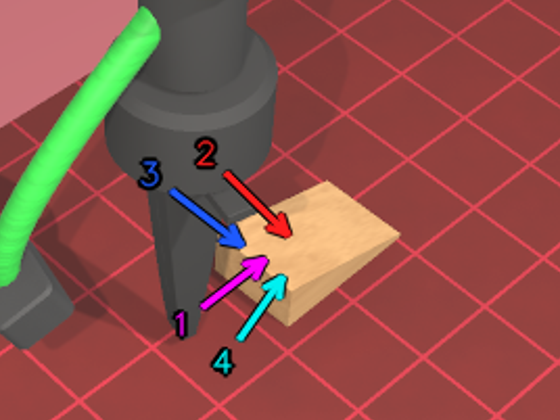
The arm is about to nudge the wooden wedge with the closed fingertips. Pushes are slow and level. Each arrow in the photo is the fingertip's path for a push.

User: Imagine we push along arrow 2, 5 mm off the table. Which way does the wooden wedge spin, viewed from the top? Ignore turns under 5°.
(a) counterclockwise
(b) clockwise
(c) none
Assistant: b
